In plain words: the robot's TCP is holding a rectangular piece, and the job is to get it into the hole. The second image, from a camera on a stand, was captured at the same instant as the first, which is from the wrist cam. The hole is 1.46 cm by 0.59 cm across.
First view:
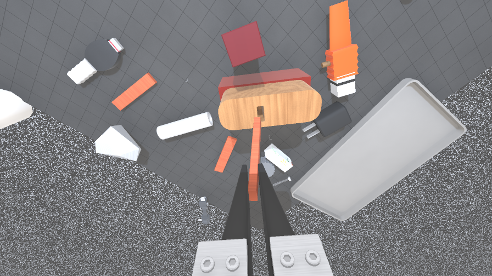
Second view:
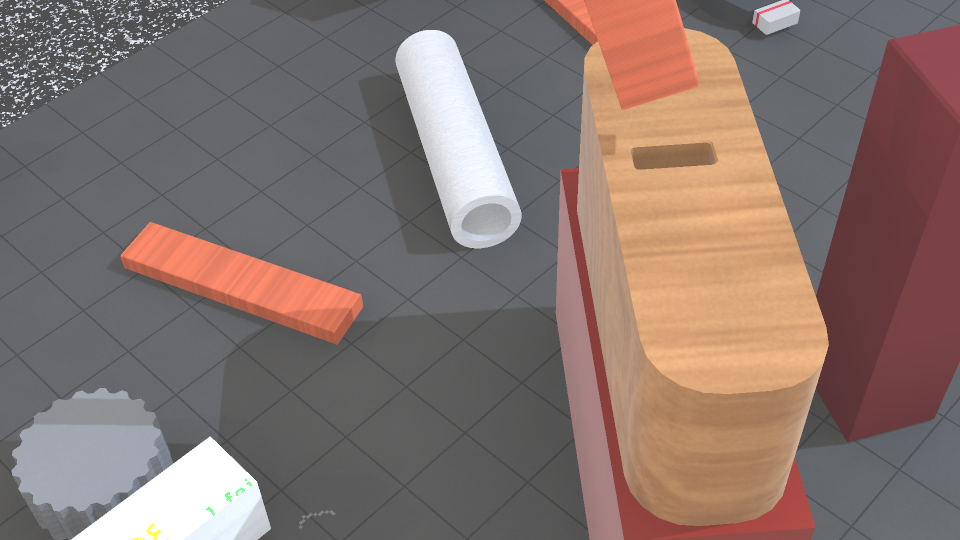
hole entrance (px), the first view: (260, 114)
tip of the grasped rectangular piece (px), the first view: (257, 123)
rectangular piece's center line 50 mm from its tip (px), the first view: (254, 175)
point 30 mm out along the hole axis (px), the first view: (264, 129)
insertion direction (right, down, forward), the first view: [-0.02, -0.51, 0.86]
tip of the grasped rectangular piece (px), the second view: (658, 90)
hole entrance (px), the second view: (673, 154)
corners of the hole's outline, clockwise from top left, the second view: (630, 146), (710, 140), (716, 163), (635, 168)
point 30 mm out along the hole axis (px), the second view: (690, 15)
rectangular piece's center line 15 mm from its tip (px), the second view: (635, 17)
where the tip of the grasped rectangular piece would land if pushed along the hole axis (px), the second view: (653, 141)
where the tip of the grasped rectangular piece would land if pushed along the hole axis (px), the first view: (256, 117)
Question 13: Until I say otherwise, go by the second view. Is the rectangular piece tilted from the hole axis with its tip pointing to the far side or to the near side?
near side
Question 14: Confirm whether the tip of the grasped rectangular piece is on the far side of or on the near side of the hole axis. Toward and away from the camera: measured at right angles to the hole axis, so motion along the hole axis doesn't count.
far side
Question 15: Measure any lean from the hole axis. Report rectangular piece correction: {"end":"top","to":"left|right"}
{"end":"top","to":"right"}
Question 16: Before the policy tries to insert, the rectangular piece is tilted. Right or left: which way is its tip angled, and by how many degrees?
Right, 20 degrees
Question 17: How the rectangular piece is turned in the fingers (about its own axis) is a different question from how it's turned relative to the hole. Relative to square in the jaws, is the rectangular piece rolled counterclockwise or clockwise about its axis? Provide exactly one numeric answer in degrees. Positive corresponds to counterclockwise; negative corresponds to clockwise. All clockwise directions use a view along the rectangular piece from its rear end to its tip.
1
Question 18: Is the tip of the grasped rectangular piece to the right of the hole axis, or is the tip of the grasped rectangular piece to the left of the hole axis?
left
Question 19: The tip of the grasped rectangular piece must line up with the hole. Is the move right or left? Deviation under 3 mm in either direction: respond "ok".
right
